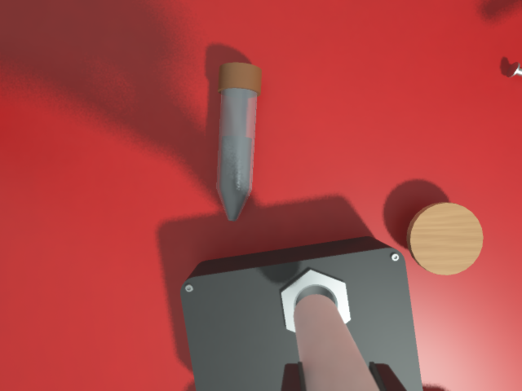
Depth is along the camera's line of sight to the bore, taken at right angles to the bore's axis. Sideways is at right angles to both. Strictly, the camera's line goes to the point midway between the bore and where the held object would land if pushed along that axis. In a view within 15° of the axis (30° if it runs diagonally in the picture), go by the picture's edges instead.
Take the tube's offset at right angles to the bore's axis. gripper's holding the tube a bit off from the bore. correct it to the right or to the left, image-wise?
to the right
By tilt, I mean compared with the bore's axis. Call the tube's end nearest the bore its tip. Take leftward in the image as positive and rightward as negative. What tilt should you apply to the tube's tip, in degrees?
1.7°
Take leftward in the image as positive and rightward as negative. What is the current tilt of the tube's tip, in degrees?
-1.7°
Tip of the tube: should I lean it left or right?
Left.
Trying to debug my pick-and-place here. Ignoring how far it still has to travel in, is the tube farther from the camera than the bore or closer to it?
Closer
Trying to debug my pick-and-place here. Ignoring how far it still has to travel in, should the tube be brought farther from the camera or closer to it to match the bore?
Farther
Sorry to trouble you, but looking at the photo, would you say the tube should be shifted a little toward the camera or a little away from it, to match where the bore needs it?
away
